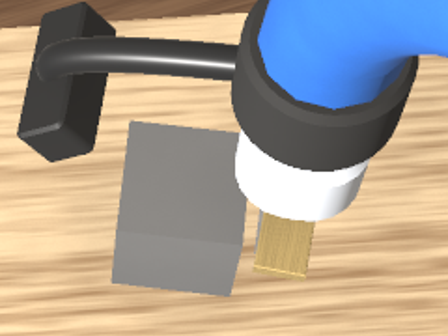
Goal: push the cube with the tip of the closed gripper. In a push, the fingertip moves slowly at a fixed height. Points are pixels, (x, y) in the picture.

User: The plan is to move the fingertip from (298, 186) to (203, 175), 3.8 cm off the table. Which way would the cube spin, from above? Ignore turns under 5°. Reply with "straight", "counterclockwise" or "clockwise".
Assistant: counterclockwise

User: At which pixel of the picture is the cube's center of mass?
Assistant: (180, 210)
